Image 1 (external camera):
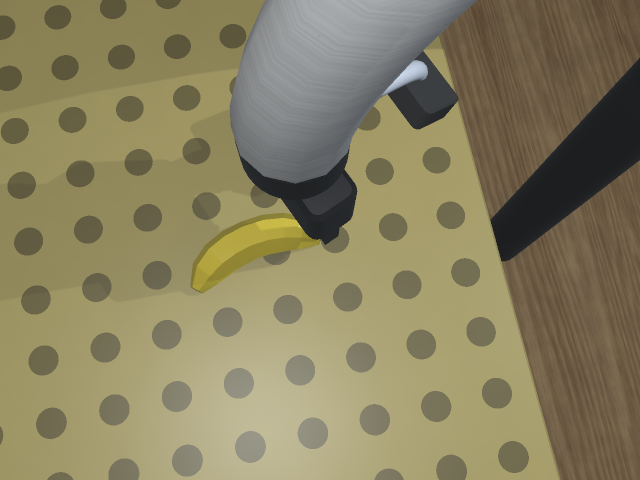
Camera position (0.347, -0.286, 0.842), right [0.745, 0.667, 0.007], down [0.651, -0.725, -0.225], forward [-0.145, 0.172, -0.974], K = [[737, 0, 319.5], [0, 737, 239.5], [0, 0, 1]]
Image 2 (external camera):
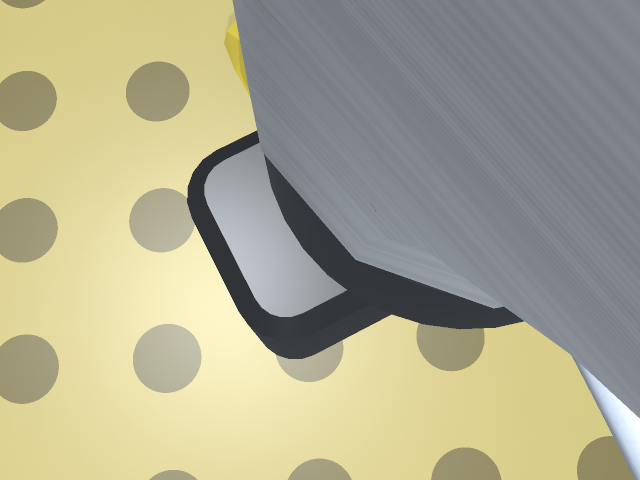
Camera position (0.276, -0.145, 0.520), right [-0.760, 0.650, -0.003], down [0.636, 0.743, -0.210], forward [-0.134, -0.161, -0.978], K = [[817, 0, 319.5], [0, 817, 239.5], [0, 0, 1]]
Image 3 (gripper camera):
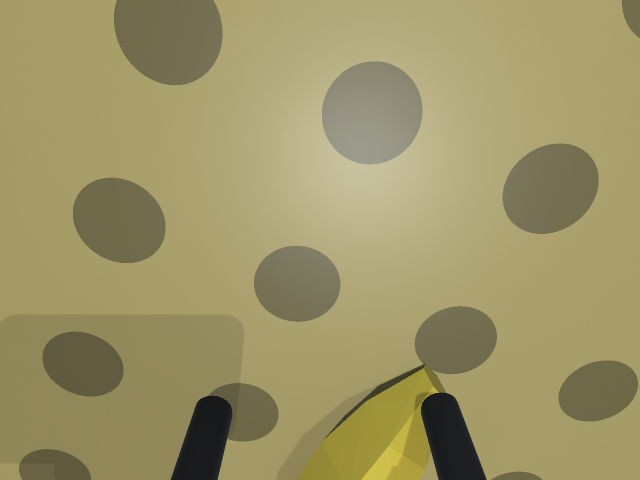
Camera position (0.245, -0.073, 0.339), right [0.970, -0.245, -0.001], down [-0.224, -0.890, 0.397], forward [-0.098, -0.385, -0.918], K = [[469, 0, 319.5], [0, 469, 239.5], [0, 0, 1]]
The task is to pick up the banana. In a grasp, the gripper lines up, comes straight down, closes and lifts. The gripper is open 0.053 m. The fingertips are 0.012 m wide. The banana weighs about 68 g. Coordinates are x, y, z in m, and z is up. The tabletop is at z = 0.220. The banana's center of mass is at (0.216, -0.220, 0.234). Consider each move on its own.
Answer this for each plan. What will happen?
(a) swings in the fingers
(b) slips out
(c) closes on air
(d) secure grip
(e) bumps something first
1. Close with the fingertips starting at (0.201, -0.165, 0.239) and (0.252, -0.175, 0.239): b
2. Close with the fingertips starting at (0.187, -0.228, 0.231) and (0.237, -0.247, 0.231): d
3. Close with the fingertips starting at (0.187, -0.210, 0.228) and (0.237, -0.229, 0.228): d
